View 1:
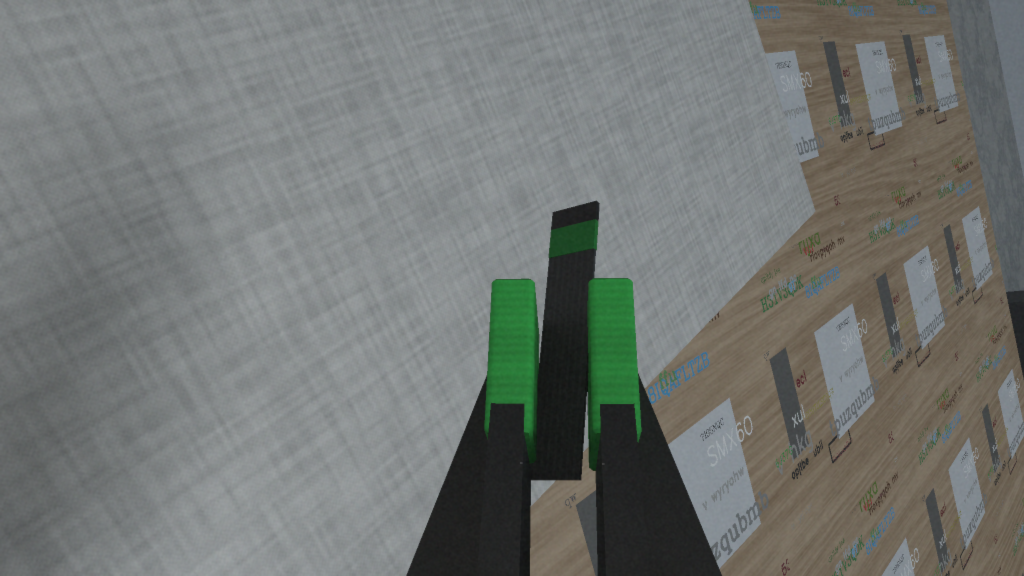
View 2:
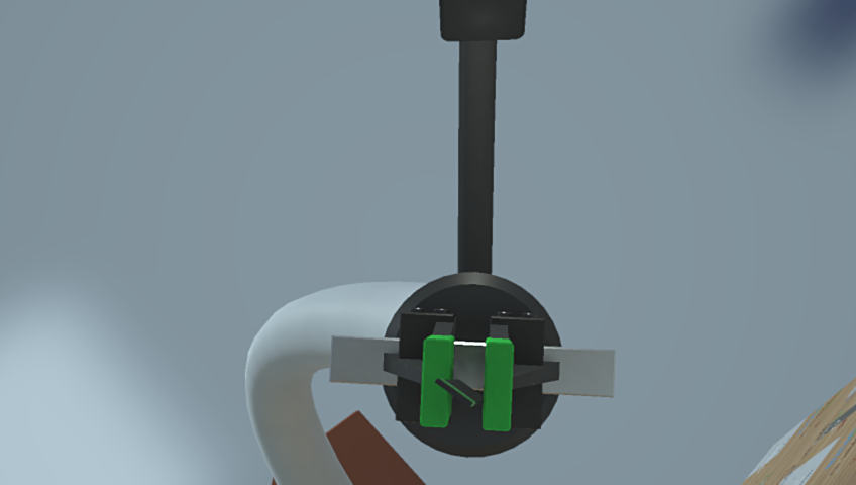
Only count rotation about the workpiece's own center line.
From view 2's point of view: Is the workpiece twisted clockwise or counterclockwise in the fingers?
Clockwise
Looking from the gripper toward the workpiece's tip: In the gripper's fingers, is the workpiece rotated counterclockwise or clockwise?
Counterclockwise
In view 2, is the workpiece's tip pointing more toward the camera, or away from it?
Toward
